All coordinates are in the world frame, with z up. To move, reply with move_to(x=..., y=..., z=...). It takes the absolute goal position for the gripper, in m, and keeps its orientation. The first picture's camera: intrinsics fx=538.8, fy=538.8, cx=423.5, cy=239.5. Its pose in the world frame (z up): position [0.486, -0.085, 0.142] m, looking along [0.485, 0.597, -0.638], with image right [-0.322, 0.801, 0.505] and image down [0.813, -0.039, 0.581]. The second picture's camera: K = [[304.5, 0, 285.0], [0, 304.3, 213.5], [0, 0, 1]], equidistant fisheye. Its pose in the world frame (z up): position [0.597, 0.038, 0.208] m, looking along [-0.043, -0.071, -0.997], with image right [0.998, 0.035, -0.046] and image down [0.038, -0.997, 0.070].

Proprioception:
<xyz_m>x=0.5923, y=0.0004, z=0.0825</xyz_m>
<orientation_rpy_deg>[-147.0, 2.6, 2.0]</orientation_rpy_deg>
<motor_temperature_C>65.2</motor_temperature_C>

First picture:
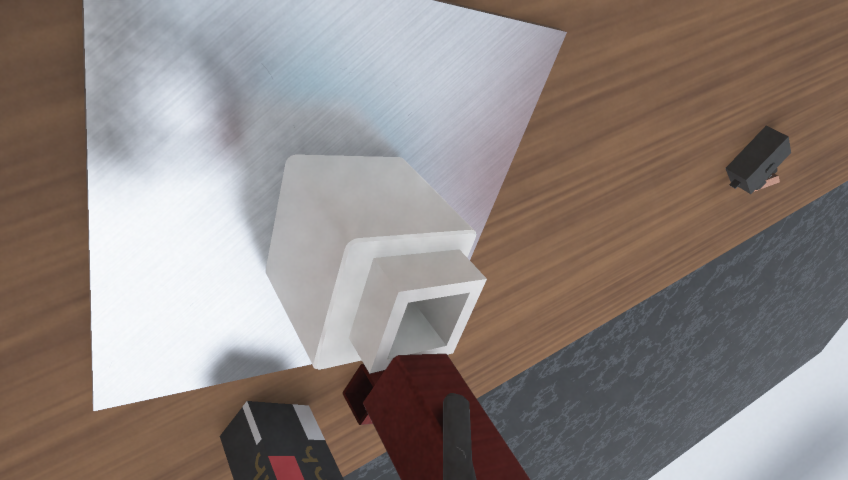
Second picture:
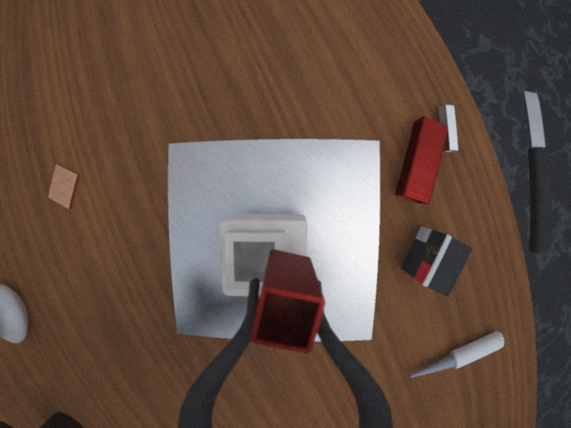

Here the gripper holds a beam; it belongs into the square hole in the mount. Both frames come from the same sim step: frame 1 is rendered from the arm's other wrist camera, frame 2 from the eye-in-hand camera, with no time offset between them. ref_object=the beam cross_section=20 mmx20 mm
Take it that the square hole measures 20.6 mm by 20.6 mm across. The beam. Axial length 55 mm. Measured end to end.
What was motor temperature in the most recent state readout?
65.2 C
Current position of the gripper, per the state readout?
x=0.5923, y=0.0004, z=0.0825
